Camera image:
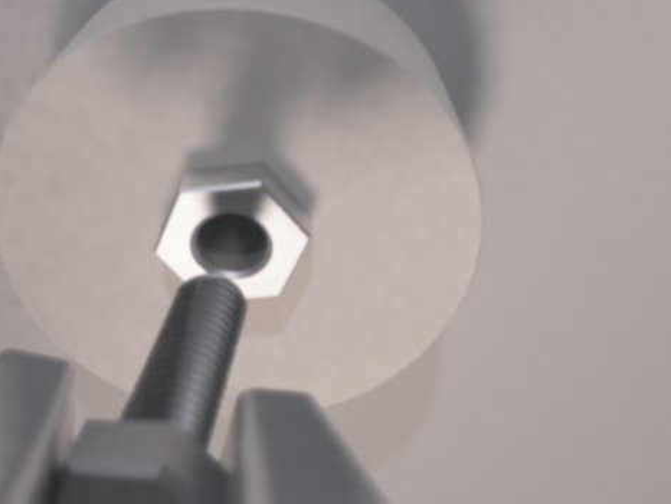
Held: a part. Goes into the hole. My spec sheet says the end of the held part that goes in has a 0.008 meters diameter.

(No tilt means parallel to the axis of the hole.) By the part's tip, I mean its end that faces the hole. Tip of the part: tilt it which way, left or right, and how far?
4° to the left

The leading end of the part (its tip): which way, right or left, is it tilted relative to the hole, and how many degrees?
Right, 4°

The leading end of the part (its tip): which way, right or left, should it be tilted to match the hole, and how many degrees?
Left, 4°

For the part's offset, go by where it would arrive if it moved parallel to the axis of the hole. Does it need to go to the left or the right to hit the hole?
right

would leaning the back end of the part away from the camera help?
yes
